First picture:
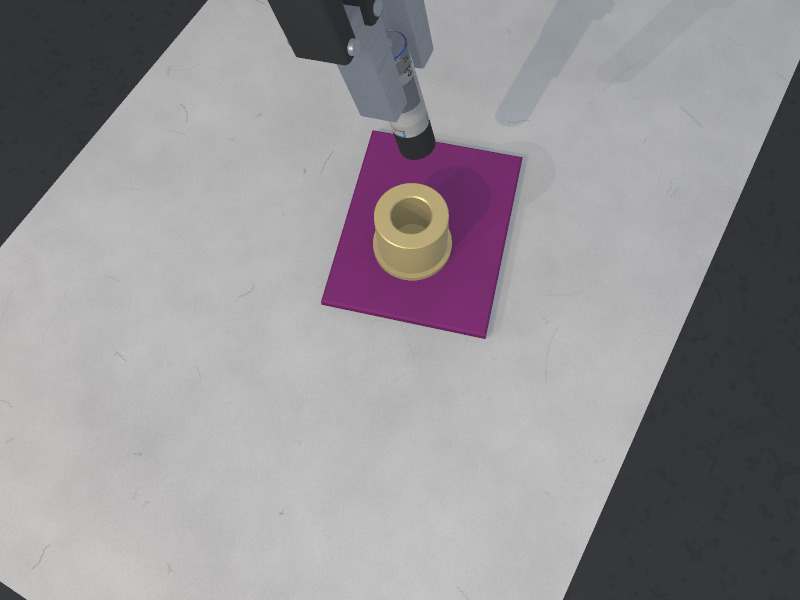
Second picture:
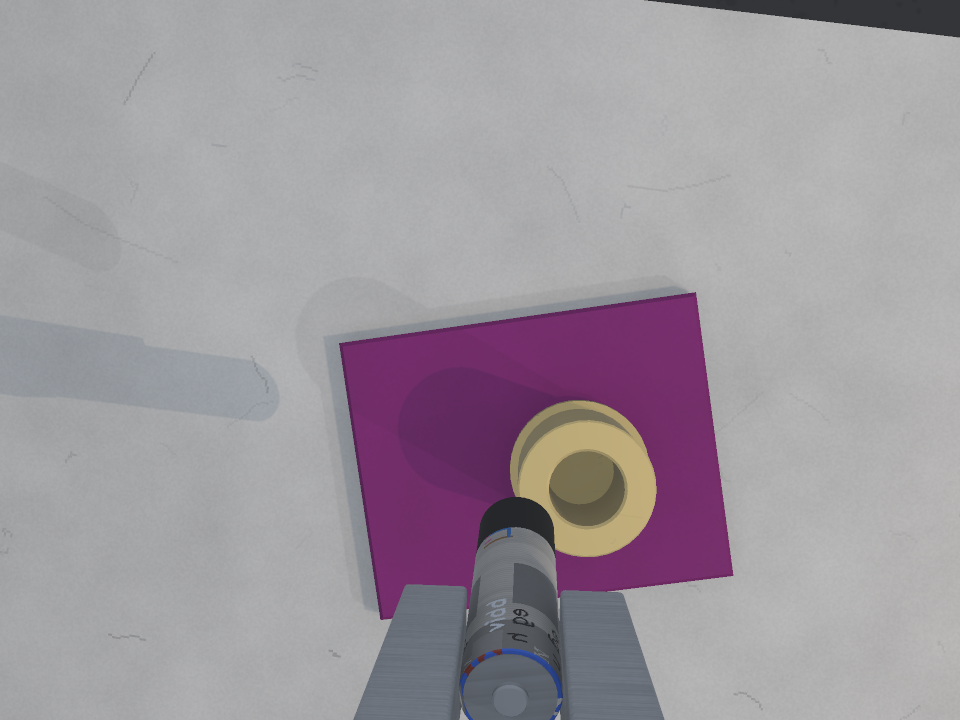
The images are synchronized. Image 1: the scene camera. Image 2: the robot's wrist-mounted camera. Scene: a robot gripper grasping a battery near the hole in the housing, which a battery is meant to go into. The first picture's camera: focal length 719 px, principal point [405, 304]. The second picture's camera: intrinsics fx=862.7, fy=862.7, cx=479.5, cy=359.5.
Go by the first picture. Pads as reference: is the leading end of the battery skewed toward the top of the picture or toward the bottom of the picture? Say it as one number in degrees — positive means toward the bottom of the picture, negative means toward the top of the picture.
0
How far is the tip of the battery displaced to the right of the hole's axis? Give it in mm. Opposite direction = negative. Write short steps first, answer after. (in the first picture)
Leading end at [417, 145], hole at [411, 214]
Gap along the axis ≈ 26.2 mm
Pushed straight in, it lands at [418, 182]
Its miss has a component of 7.9 px to the right
Scale that way ≈ 2.43 px/mm
Offset = 7.9 / 2.43 = 3.3 mm
=> 3.3
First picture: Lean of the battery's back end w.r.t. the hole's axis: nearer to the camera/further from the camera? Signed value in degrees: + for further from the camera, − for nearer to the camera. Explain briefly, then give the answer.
If it were straight, the battery would be seen about 35° from end-on
It's seen about 41° from end-on
Its back end leans 41 - 35 = 6° further from the camera, so its leading end points nearer to the camera
=> 6
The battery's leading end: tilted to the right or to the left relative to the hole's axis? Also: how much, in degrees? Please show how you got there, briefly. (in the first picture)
Leading end at [417, 145]
20 mm back along its center line: [405, 109]
If it were straight, that would be at [416, 112]
The difference has a component of 10.8 px to the left
At about 2.8 px/mm, that's 10.8 / 2.8 = 3.9 mm
Its back end leans asin(3.9 / 20) = 11° that way, so its leading end points to the right
=> Right, 11°
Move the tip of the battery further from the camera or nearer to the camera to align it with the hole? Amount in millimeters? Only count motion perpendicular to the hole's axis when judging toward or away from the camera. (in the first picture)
Nearer, 15.3 mm
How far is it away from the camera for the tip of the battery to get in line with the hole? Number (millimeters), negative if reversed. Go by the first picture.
-15.3
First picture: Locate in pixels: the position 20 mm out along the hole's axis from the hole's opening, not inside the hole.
[410, 189]
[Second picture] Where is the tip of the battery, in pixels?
[516, 530]
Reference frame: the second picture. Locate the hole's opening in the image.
[586, 489]
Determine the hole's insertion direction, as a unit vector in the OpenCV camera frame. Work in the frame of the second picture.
[0.05, -0.05, 1.00]
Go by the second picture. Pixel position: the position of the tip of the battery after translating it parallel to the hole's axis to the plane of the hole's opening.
[517, 501]
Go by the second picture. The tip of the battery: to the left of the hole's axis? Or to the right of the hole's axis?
Left
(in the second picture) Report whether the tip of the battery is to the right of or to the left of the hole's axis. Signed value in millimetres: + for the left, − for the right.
15.4
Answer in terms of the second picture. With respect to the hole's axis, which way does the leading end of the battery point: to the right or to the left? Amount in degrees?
Right, 1°
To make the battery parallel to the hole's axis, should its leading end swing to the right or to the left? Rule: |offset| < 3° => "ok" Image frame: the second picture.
ok
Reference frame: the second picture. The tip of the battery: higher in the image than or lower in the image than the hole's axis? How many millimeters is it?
Lower, 2.9 mm
